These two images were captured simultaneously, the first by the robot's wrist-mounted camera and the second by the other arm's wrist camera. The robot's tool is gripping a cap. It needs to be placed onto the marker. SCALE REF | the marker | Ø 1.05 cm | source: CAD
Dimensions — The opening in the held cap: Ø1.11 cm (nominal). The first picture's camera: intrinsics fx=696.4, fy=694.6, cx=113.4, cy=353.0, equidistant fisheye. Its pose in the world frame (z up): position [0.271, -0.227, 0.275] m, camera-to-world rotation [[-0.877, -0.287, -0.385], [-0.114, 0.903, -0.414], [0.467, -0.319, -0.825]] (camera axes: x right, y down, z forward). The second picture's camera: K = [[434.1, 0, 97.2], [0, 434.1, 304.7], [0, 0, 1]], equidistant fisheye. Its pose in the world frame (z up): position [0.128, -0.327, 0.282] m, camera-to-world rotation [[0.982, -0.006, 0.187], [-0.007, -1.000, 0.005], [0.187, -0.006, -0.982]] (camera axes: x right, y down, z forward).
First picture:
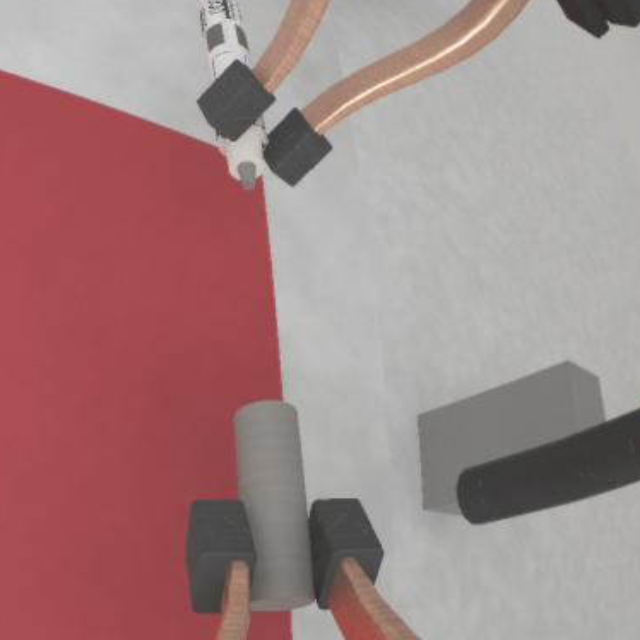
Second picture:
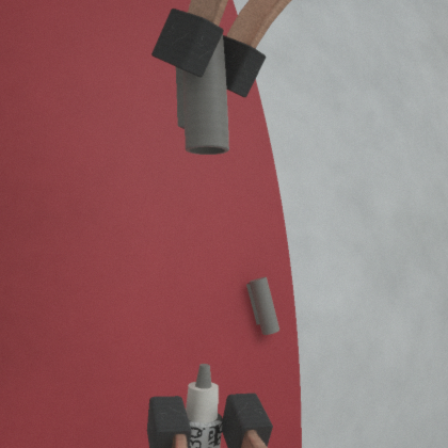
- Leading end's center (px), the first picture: (265, 414)
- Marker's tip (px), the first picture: (249, 185)
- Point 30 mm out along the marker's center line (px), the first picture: (261, 274)
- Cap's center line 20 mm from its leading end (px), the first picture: (272, 503)
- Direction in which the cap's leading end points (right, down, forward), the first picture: [0.02, -0.85, 0.53]
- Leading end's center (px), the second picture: (207, 150)
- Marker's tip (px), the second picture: (204, 365)
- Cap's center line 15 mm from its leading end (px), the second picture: (205, 104)
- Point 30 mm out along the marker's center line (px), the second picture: (208, 267)
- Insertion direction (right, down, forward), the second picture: [0.00, 0.99, 0.15]
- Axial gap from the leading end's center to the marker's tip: 65.8 mm
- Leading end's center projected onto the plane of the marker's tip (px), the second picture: (203, 362)
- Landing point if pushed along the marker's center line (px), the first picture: (240, 191)
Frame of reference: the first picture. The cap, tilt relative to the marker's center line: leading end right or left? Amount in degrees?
0°
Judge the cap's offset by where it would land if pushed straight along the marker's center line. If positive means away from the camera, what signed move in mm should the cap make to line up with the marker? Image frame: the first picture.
-1.6 mm
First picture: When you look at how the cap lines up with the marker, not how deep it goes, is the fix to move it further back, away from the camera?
No
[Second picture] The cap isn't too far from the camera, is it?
Yes, it is.
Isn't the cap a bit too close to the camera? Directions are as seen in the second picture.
No
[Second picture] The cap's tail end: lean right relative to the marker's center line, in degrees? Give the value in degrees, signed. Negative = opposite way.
0
